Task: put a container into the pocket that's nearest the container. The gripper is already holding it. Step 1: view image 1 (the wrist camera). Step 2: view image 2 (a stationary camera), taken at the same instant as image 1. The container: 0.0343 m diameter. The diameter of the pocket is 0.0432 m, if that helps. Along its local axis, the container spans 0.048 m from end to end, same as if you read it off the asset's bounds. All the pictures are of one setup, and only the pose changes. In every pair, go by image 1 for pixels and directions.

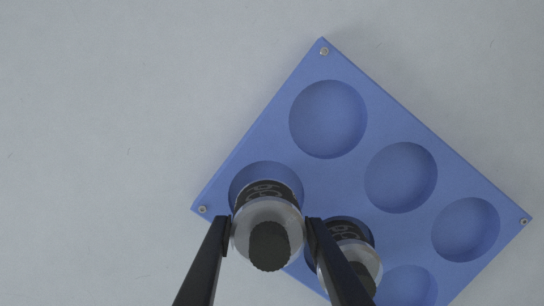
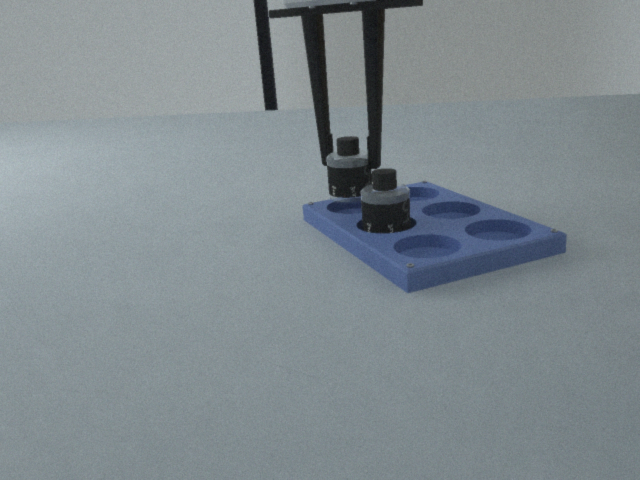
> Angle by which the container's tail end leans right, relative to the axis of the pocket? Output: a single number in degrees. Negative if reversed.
+0.1
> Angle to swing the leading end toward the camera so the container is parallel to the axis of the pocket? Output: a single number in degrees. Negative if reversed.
0.0
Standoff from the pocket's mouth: 7.0 mm

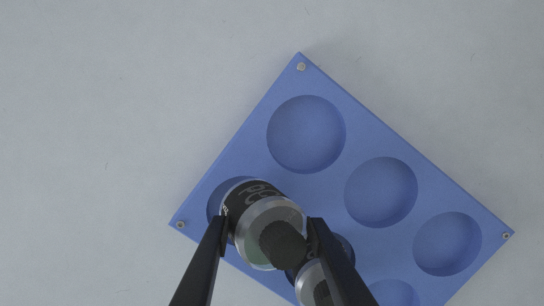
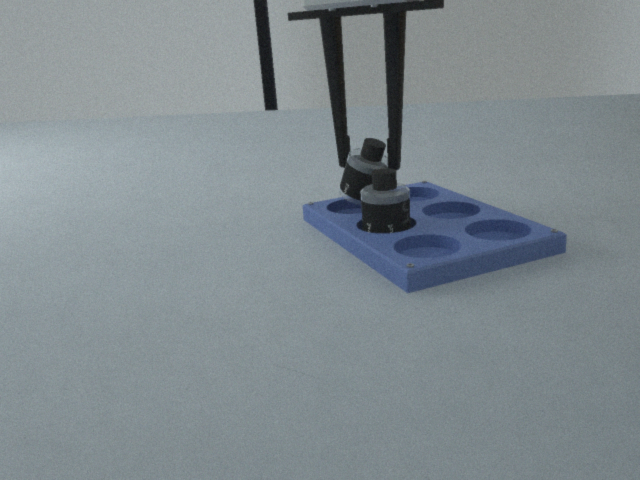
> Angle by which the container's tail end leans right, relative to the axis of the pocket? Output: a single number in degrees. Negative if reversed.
+21.1
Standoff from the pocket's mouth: 5.9 mm

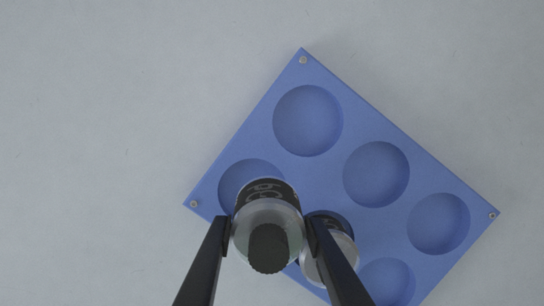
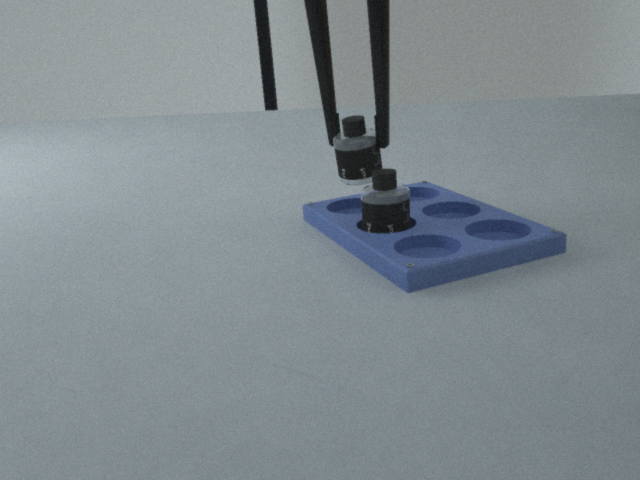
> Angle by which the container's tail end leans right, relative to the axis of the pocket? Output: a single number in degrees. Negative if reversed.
-1.5
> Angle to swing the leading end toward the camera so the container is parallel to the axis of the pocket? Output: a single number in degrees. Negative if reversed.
-7.9
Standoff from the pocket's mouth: 23.0 mm
